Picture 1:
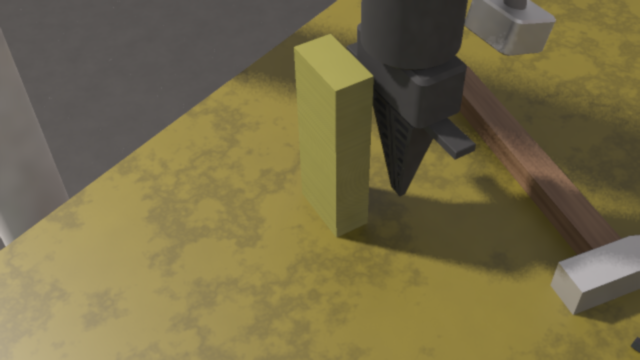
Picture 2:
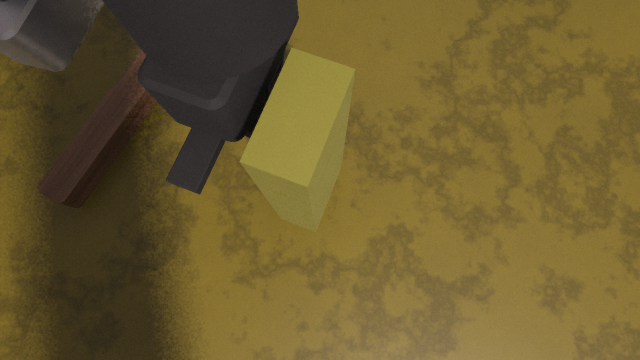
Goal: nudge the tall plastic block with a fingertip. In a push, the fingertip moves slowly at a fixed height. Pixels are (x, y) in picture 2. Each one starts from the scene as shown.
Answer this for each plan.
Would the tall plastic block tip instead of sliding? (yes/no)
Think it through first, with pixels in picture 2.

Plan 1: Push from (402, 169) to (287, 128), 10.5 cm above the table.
Center of mass: (307, 165)
The push is 10.5 cm up, and the edge of the base is 1.2 cm past the center of mass.
Tipping takes table friction over about 0.1, and most tables have more.
Answer: yes

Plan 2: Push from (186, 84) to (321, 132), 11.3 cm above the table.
Center of mass: (307, 165)
The push is 11.3 cm up, and the edge of the base is 1.2 cm past the center of mass.
Tipping takes table friction over about 0.1, and most tables have more.
Answer: yes
